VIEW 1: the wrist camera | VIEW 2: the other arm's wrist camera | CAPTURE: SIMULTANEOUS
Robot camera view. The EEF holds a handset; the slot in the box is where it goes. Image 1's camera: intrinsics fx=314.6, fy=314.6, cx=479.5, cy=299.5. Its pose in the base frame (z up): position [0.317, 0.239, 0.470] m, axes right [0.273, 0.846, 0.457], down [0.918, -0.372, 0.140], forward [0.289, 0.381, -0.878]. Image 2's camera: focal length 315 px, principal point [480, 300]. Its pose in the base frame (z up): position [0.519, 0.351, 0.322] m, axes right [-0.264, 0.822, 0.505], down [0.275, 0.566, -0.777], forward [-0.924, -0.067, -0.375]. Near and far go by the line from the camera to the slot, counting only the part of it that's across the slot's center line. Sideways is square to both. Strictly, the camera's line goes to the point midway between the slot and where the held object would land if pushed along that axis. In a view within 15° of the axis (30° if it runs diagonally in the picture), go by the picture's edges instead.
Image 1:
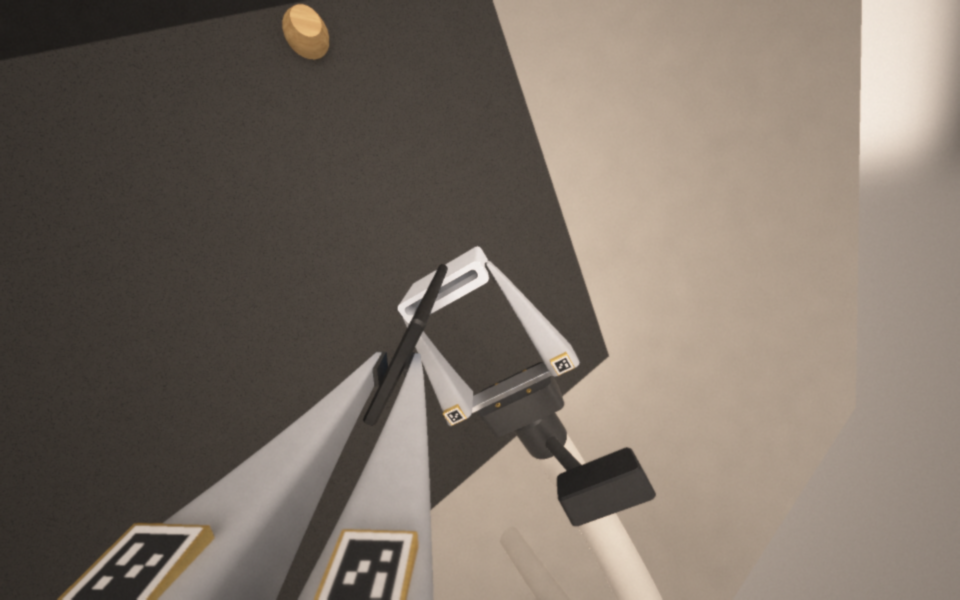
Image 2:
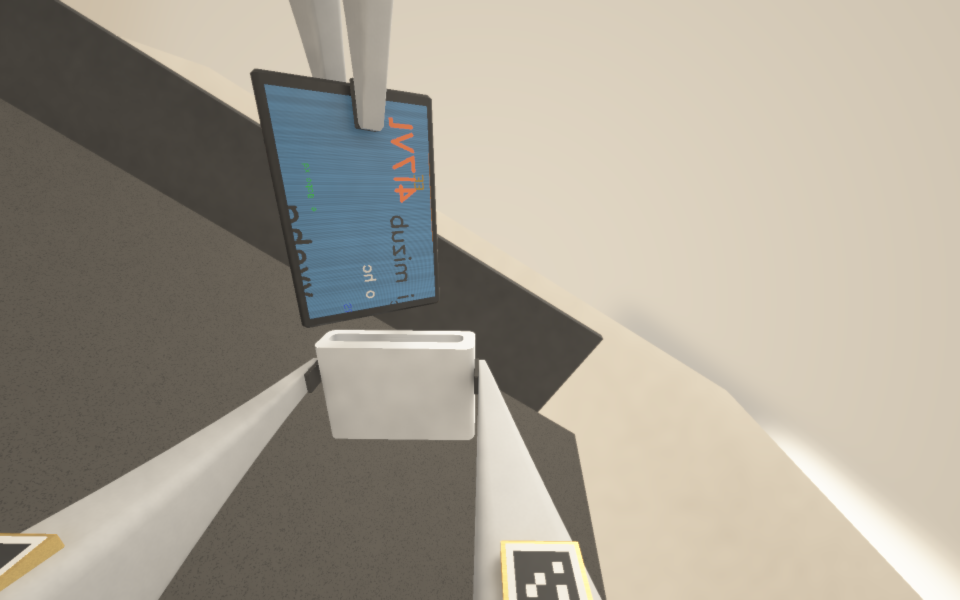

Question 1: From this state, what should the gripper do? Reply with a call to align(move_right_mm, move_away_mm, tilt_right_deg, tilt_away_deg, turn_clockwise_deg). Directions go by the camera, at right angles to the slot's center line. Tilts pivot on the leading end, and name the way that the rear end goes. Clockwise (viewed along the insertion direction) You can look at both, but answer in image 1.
align(7.6, -6.5, 0, 0, 32)

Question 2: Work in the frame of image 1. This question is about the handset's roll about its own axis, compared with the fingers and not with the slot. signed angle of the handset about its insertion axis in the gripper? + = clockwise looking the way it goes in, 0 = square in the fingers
+26°
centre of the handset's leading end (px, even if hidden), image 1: [426, 302]
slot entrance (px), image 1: [440, 293]
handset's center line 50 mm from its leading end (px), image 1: [413, 329]
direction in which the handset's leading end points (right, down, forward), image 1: [0.01, -0.36, 0.93]
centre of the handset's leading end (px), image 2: [377, 312]
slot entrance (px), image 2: [396, 337]
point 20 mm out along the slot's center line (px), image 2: [393, 303]
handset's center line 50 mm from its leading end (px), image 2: [366, 216]
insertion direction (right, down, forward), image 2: [-0.01, 0.94, 0.35]
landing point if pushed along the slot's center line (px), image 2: [380, 335]
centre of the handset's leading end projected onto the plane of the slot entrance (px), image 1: [429, 296]

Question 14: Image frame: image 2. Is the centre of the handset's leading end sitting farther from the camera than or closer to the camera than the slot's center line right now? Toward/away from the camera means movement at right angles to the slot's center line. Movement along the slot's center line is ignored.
farther

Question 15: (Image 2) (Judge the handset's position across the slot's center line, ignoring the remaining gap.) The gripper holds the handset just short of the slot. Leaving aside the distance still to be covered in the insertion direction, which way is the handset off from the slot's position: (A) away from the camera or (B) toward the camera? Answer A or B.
A
